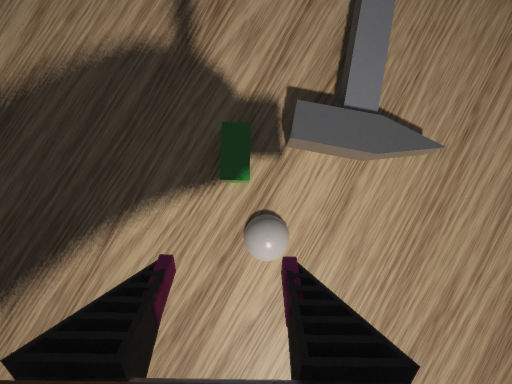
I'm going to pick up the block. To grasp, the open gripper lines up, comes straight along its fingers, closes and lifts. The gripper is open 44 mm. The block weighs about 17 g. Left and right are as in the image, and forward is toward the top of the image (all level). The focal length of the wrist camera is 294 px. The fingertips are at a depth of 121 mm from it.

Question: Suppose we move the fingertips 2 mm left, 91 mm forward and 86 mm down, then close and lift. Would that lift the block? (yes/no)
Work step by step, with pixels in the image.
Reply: Open fingertips: (206, 115) and (266, 116)
Their height above the table: 27 mm
Way in: clear.
Between the pads: nothing. They close 9 mm to the side of it.
Answer: no

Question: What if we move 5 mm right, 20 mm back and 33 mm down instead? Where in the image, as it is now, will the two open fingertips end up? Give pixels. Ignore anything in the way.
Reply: (200, 290) and (285, 292)

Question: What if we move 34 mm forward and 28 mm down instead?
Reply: (190, 187) and (276, 188)

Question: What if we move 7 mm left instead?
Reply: (157, 262) and (263, 264)

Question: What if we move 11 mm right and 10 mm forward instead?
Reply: (202, 238) and (308, 240)
